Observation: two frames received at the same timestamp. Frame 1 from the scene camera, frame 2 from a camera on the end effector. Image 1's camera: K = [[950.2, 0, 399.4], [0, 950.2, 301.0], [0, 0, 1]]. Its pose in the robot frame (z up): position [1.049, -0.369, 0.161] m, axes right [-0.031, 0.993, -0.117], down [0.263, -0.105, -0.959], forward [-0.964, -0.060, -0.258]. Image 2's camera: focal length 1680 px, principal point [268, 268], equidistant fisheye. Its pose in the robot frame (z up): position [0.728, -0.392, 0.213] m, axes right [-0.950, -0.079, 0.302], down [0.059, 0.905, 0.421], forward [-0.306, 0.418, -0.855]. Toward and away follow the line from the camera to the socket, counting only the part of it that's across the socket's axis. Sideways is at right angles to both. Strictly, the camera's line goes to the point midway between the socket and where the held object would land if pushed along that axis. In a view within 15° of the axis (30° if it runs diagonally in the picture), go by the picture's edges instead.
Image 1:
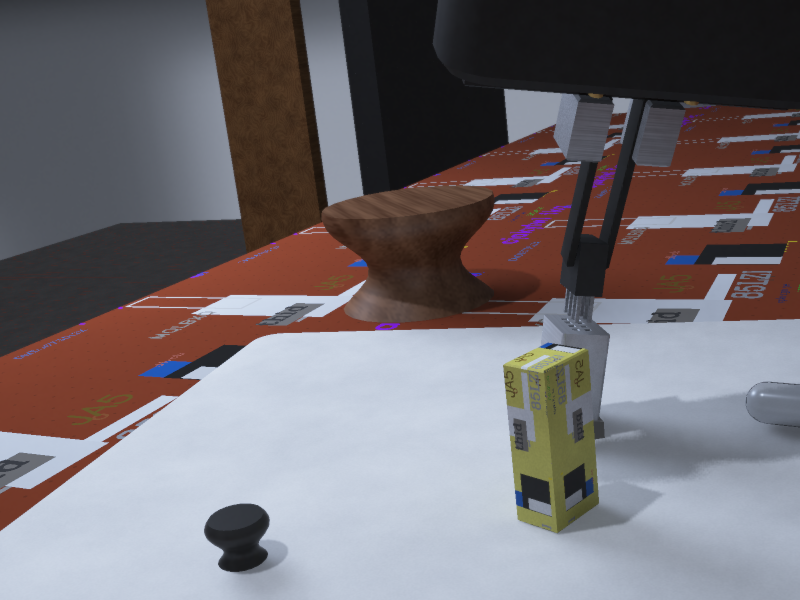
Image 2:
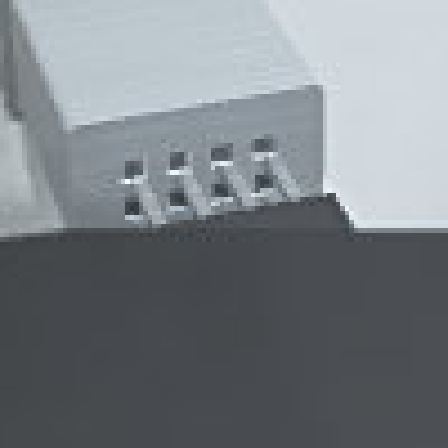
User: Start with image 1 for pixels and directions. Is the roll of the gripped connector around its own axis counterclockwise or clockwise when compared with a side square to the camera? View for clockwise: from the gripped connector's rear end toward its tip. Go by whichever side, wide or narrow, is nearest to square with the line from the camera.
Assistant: Counterclockwise
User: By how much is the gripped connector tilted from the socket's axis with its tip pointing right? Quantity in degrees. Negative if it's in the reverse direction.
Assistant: 0
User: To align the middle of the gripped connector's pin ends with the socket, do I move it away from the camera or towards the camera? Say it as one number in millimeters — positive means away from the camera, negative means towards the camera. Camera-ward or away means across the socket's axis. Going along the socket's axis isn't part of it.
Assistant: 0.0
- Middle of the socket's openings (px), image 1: [576, 324]
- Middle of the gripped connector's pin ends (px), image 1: [577, 317]
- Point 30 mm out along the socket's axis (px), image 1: [585, 252]
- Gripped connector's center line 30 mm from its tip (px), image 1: [586, 244]
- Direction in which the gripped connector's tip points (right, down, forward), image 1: [-0.08, 0.97, 0.24]
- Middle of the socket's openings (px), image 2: [200, 177]
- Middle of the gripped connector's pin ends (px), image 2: [207, 192]
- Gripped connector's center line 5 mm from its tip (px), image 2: [220, 217]
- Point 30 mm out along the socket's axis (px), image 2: [283, 341]
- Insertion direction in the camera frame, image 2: [-0.31, -0.58, 0.75]
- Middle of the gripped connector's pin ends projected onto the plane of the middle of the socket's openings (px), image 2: [200, 177]
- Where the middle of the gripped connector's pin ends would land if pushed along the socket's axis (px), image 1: [576, 324]
